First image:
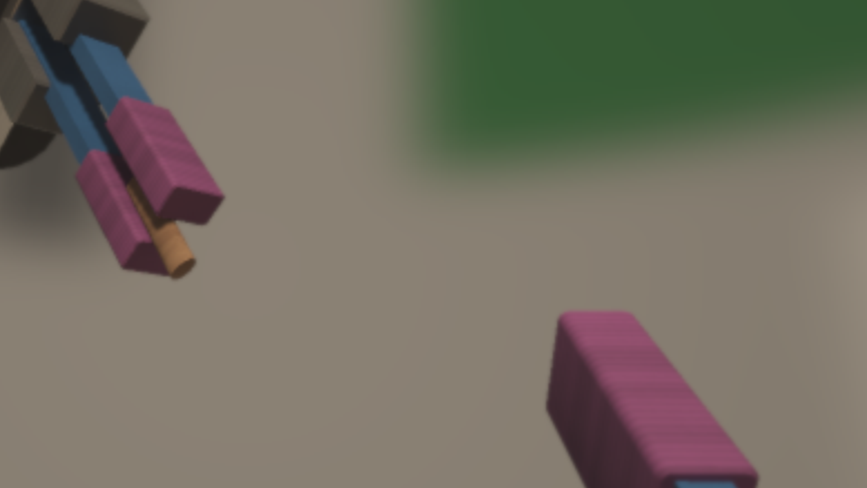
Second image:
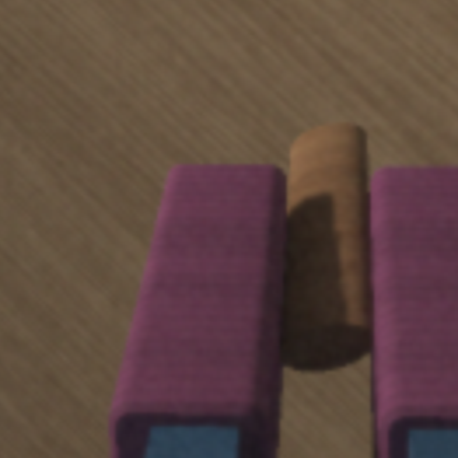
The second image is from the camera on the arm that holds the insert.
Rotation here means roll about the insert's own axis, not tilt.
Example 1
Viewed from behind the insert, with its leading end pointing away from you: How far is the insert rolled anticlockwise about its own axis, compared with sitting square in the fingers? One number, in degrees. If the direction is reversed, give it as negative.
+17

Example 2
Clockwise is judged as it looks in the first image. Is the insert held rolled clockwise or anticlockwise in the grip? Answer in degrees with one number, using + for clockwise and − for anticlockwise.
+17

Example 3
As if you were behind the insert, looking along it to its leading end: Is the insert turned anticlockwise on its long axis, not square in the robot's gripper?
Yes

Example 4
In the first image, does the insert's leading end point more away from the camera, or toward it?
Toward
